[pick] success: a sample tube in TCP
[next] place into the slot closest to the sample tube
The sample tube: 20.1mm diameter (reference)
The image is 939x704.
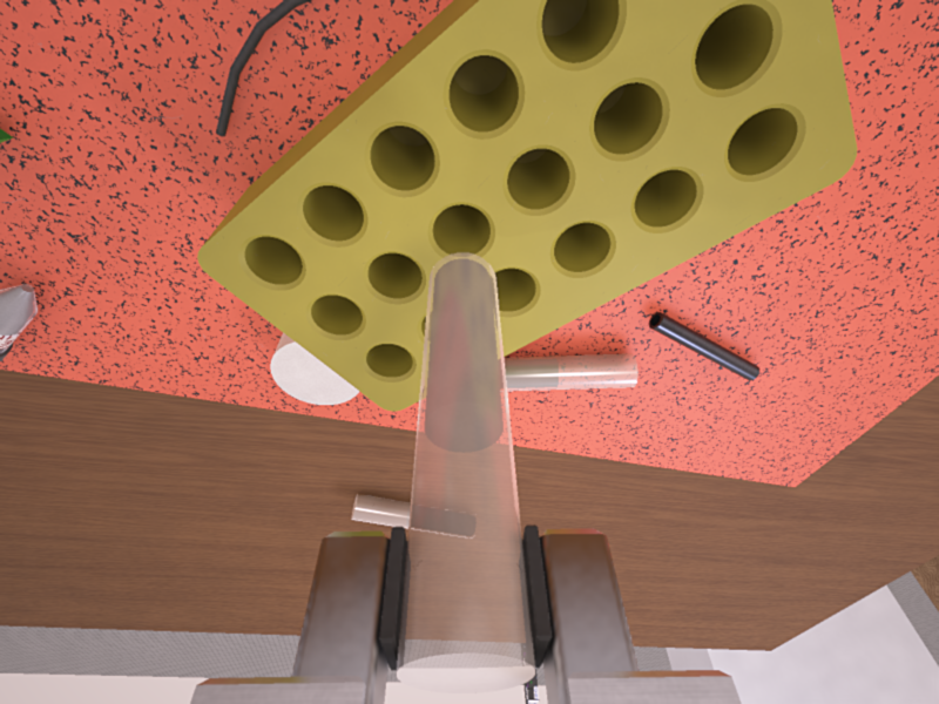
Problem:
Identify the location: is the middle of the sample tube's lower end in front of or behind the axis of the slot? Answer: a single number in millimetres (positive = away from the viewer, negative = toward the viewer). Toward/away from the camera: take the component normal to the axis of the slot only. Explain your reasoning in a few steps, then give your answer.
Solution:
Leading end at [462, 280], slot at [461, 234]
Gap along the axis ≈ 38.4 mm
Pushed straight in, it lands at [462, 220]
Its miss has a component of 13.3 px toward the viewer
Scale that way ≈ 2.5 px/mm
Offset = 13.3 / 2.5 = 5.3 mm
Final answer: -5.3
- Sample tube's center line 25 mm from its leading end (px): [463, 333]
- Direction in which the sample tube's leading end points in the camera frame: [-0.02, -0.67, 0.74]
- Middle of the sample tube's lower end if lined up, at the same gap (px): [462, 294]
